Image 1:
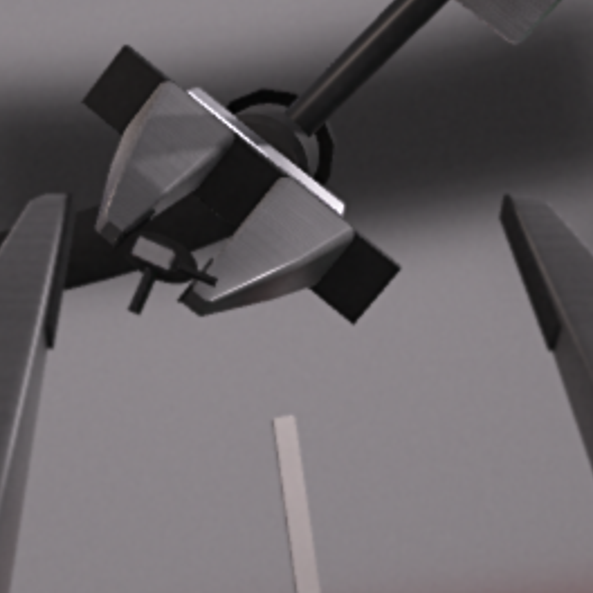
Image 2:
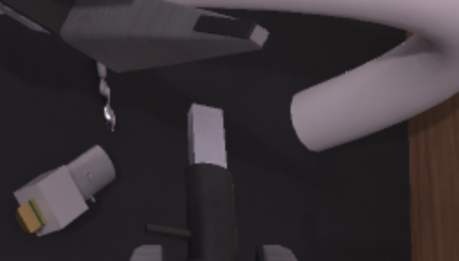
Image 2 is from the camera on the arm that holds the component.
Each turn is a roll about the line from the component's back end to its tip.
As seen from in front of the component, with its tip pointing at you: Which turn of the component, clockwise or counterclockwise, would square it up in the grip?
clockwise
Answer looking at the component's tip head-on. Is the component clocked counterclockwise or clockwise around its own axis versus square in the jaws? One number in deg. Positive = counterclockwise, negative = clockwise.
+16
